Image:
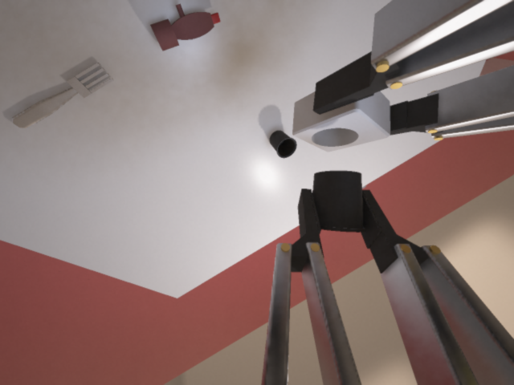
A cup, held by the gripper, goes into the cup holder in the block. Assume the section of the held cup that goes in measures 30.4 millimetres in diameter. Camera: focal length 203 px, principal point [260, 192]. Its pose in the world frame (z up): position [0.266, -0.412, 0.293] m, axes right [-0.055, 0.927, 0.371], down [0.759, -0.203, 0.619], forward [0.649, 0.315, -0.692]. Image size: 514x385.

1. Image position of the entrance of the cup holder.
[334, 138]
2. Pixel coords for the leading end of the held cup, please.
[336, 174]
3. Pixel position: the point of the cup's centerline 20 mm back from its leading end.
[336, 203]
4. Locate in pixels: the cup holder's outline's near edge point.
[334, 128]
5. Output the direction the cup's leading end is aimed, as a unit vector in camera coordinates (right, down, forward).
[0.06, -1.00, 0.07]
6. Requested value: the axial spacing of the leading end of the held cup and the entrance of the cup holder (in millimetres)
28.9
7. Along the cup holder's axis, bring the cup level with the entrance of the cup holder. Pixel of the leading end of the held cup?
[338, 134]
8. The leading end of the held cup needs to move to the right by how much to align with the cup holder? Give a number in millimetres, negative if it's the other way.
-2.8
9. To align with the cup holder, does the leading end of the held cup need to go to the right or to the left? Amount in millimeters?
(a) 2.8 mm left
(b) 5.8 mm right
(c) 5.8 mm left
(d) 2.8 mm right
a
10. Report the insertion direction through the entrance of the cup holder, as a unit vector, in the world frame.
[-0.66, 0.33, -0.68]
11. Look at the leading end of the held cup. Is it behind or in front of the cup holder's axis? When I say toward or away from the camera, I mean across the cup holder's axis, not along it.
in front
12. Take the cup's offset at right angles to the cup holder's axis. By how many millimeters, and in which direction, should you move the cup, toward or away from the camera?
5.8 mm away from the camera
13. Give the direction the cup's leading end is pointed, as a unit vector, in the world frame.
[-0.71, 0.27, -0.64]
